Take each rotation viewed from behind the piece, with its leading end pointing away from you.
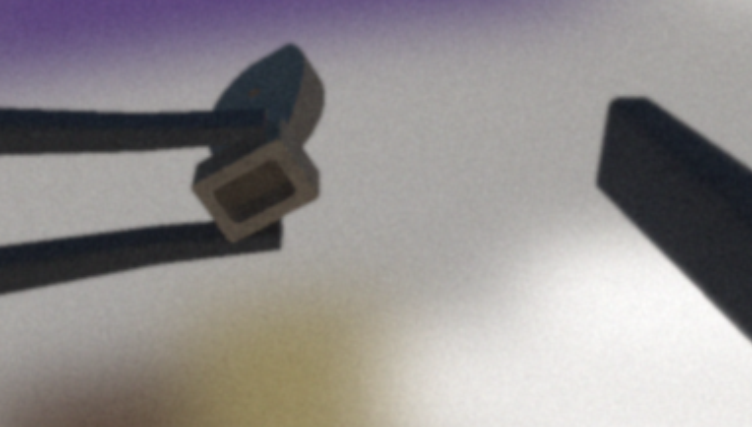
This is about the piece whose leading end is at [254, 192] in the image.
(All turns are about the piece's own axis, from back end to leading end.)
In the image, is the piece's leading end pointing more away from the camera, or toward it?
Toward
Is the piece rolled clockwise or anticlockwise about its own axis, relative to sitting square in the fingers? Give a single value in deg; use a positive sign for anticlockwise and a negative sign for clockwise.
-25
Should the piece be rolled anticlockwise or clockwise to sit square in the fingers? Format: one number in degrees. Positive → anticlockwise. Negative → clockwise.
25
